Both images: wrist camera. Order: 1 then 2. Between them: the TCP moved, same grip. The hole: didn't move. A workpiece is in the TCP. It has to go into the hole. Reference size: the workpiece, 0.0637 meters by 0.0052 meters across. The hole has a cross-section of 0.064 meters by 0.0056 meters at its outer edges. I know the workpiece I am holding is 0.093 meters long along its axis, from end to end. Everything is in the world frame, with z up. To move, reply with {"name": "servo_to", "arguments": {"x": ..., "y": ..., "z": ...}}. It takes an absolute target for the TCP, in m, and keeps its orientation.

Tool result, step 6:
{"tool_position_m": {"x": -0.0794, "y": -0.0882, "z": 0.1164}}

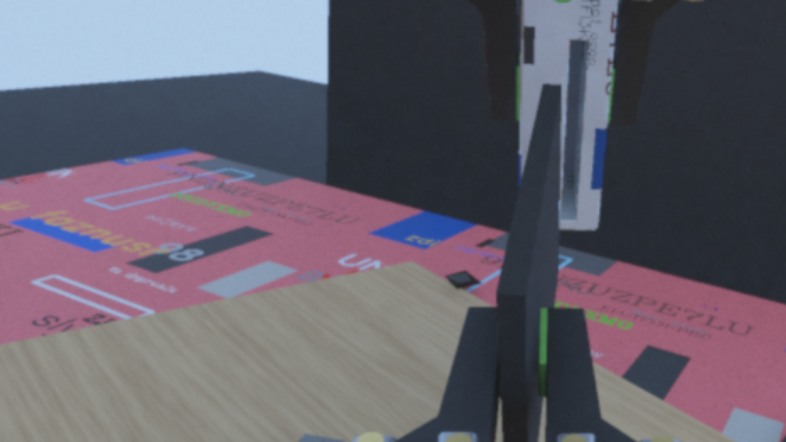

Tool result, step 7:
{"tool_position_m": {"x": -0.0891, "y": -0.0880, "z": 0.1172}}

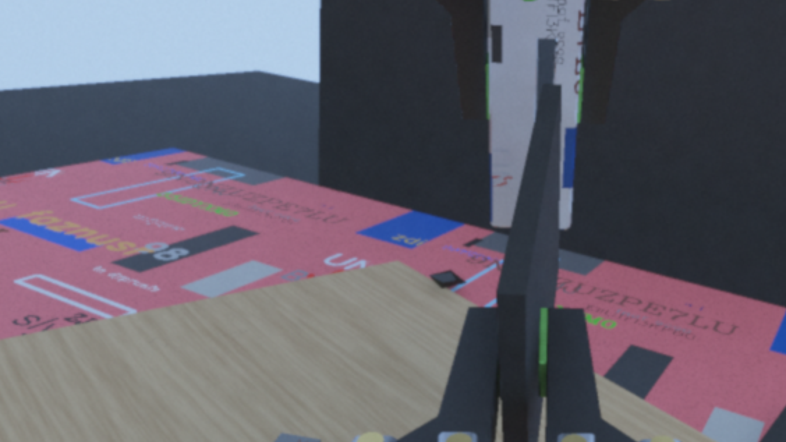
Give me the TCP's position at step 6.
{"x": -0.0794, "y": -0.0882, "z": 0.1164}

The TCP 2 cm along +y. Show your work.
Now at {"x": -0.0891, "y": -0.0880, "z": 0.1172}
Move by {"x": 0.0000, "y": 0.0200, "z": 0.0000}
x: -0.0891 + 0.0000 = -0.0891
y: -0.0880 + 0.0200 = -0.0680
z: 0.1172 + 0.0000 = 0.1172
Final answer: {"name": "servo_to", "arguments": {"x": -0.0891, "y": -0.0680, "z": 0.1172}}
